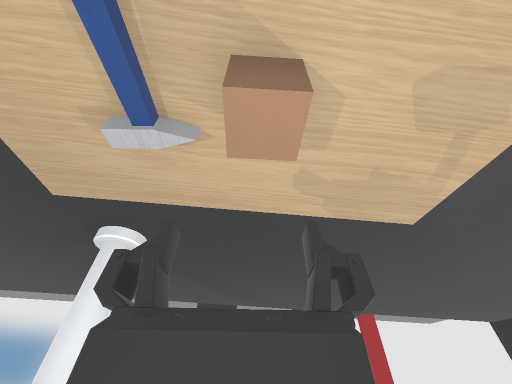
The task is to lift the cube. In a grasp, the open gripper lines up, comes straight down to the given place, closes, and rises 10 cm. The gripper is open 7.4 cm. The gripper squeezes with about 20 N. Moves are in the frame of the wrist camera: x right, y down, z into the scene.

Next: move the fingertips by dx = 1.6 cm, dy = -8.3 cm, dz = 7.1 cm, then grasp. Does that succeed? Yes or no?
Yes

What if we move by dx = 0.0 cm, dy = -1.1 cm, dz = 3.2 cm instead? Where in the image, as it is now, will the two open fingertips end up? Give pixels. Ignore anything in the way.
(192, 205) and (294, 206)

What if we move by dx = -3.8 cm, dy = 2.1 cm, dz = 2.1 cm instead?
(132, 254) and (240, 256)
